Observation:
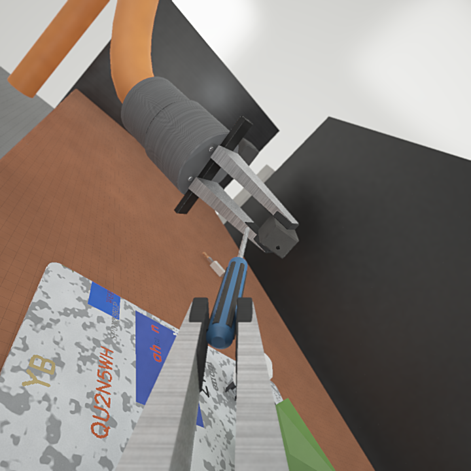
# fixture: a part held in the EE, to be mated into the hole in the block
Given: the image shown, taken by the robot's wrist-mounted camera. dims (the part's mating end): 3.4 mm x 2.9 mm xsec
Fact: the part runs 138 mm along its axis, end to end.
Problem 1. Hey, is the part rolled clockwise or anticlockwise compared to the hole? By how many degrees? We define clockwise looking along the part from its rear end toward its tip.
Can't tell exactly from this view: somewhere between 11 degrees anticlockwise and 75 degrees anticlockwise. I'd look again from closer, or from another side.
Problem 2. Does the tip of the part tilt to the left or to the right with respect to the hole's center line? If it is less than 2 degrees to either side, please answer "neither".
Right
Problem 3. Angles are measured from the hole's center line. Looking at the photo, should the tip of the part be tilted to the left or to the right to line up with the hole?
To the left.
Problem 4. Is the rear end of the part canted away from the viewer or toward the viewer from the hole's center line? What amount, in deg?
4 degrees toward
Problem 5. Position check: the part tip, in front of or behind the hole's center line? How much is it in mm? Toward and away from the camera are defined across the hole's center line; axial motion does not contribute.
22.9 mm in front
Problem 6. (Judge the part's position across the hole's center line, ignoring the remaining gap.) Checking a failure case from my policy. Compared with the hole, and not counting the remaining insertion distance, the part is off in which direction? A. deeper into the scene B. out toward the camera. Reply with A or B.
B
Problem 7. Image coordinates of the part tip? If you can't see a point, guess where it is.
x=247, y=228
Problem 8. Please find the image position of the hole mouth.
x=278, y=247
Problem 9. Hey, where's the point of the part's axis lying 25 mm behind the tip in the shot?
x=244, y=240
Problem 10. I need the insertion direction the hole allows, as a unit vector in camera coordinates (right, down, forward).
[0.02, -0.39, 0.92]
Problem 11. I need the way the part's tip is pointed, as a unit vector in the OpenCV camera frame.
[0.12, -0.35, 0.93]
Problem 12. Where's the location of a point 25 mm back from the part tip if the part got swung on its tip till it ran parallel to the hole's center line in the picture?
x=248, y=241
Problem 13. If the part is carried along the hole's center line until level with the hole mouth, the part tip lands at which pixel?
x=247, y=226
